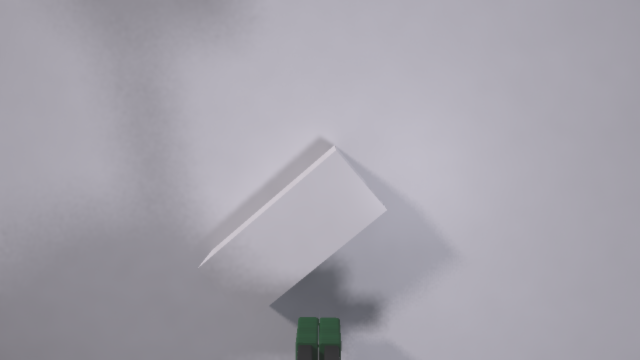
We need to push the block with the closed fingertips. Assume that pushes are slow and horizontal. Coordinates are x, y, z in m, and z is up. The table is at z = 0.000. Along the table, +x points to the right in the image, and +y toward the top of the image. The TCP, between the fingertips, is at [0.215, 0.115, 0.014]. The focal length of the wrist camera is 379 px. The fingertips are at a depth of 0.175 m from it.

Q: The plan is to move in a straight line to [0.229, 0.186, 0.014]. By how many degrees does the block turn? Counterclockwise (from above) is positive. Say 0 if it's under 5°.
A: 28

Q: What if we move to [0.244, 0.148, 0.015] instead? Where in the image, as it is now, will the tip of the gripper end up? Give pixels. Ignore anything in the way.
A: [383, 264]
